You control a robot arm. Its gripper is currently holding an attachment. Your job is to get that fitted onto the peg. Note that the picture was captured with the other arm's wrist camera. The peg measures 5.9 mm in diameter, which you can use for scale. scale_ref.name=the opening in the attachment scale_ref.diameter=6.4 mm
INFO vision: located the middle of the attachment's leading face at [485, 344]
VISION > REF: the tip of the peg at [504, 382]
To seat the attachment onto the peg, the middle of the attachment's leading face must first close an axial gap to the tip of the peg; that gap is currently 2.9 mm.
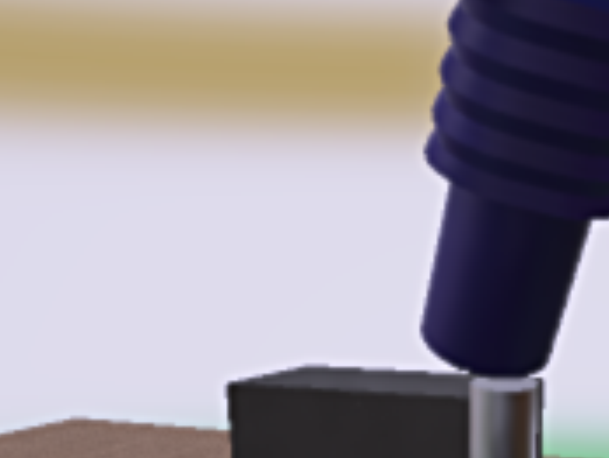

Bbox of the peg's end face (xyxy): [470, 374, 537, 391]
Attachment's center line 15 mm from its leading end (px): [526, 179]
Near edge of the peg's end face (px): [504, 391]
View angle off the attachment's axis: 61°
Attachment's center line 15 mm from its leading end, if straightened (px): [487, 162]
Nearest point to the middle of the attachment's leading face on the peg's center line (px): [505, 349]
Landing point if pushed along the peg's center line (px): [484, 376]

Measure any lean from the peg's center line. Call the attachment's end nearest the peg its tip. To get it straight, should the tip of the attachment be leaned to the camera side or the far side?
Lean it 18° to the camera side.

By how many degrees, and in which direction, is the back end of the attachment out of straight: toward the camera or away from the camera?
18°, toward the camera

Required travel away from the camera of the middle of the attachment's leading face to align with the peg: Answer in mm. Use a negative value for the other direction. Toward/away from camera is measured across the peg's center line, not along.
-2

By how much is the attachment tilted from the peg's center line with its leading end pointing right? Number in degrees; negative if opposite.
-12

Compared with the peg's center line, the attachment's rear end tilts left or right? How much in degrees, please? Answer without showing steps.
12° right

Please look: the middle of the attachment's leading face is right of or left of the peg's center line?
Left
